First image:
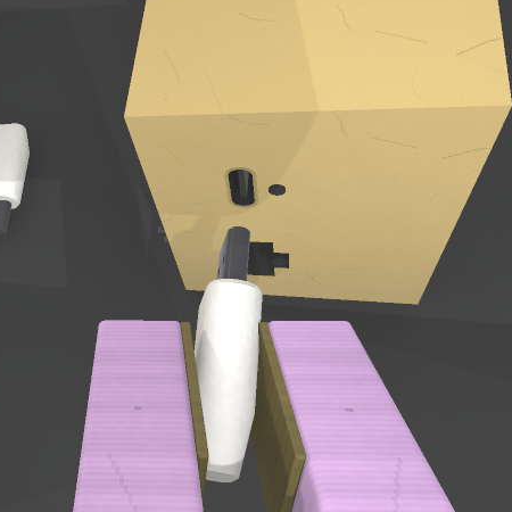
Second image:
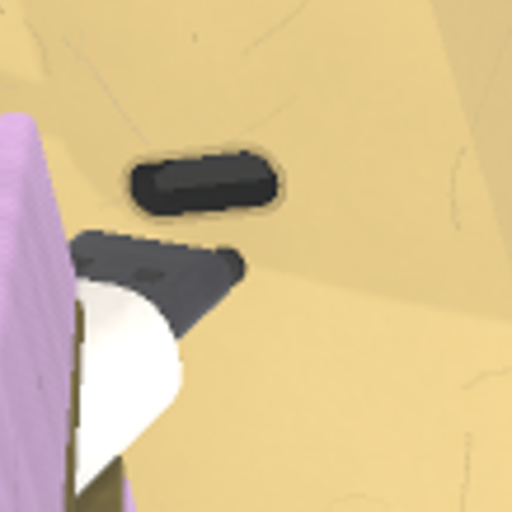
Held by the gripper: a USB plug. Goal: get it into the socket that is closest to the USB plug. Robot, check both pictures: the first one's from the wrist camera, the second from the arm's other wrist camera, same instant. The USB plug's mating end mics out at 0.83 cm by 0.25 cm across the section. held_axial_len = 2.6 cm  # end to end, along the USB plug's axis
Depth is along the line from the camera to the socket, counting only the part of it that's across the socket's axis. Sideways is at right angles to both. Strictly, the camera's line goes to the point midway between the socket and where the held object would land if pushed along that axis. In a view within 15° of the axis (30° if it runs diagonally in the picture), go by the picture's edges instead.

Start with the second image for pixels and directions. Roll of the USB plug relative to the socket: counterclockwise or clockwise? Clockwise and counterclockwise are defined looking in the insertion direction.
Clockwise

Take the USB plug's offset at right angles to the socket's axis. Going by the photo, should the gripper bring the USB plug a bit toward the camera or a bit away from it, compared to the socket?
A bit away from the camera, 3 mm.

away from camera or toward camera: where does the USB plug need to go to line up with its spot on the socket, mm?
away from camera, 3 mm
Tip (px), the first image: (234, 241)
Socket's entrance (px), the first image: (241, 188)
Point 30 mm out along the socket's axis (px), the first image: (220, 431)
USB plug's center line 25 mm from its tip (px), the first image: (214, 466)
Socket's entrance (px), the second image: (202, 184)
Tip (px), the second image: (154, 261)
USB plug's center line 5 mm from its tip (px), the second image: (94, 312)
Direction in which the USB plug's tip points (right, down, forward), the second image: [0.51, -0.34, 0.79]
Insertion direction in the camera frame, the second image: [0.51, -0.34, 0.79]
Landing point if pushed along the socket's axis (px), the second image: (250, 179)
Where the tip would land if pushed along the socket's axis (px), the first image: (240, 176)
